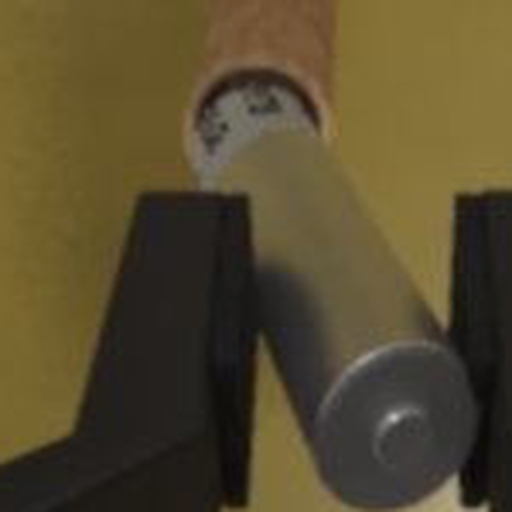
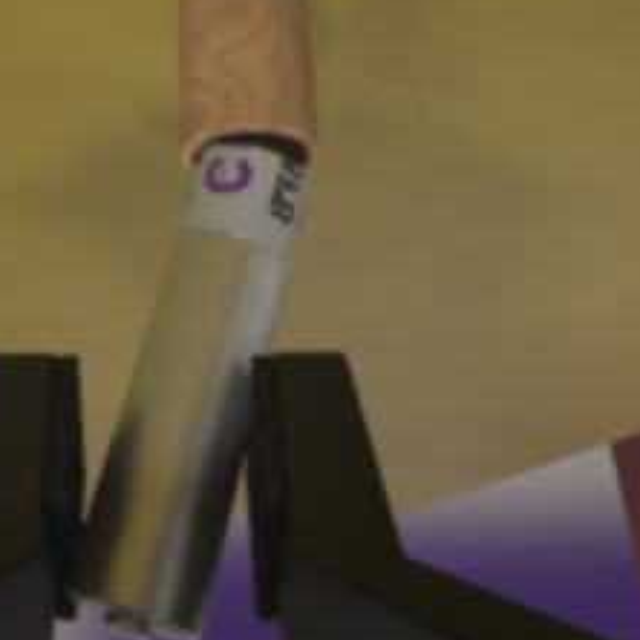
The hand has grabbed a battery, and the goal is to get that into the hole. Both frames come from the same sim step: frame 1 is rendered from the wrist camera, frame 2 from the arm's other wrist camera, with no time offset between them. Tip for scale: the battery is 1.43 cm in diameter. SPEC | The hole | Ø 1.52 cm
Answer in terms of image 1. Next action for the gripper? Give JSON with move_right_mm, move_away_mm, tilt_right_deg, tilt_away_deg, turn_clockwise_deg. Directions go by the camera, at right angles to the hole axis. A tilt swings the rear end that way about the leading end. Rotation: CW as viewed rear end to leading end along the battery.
{"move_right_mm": 0.4, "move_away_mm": -0.8, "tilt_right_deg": -18, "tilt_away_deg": 2, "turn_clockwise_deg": 0}

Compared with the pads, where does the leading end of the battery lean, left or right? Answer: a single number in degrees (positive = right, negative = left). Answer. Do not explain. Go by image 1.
-18
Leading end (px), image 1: (251, 143)
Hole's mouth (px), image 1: (257, 129)
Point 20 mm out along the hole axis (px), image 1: (243, 216)
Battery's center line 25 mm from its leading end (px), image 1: (311, 259)
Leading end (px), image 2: (256, 170)
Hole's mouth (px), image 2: (250, 157)
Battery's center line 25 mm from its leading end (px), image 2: (200, 367)
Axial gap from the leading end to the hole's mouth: 2.1 mm
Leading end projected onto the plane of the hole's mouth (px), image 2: (255, 155)
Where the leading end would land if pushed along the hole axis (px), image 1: (252, 135)

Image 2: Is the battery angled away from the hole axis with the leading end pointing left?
No

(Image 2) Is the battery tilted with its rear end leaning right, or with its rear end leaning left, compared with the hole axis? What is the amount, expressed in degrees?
Left, 18°
